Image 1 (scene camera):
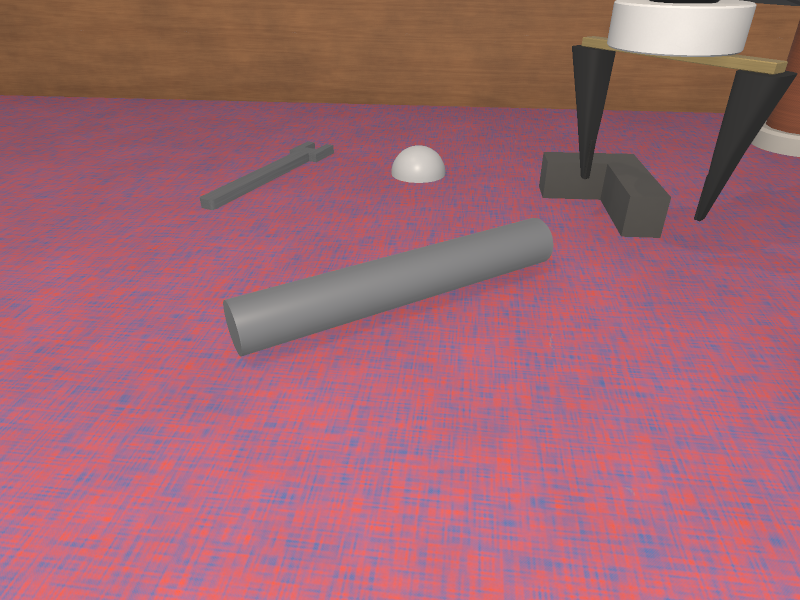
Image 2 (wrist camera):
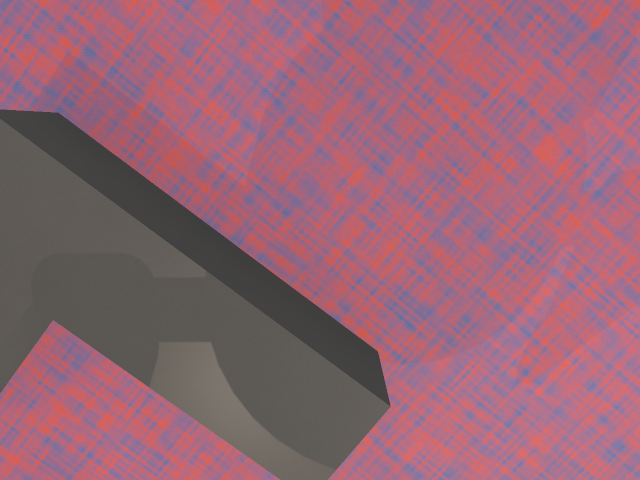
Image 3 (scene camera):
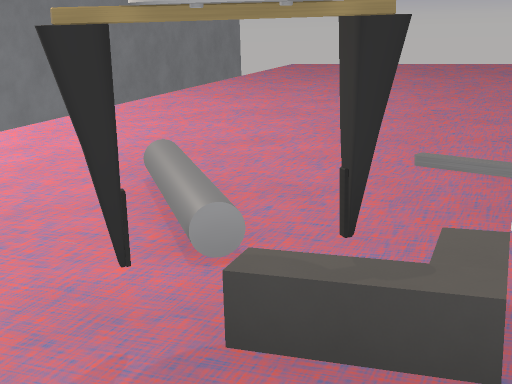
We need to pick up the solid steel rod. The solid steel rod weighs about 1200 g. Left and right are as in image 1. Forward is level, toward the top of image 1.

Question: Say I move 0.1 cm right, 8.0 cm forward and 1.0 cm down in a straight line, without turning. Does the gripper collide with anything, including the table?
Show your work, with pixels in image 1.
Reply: Path of the gripper's tip: (637, 197) to (602, 173)
Height above the table: 3.2 cm to 2.2 cm
After 3.6 cm, a finger hits the L-shaped block at (573, 162).
Answer: Yes
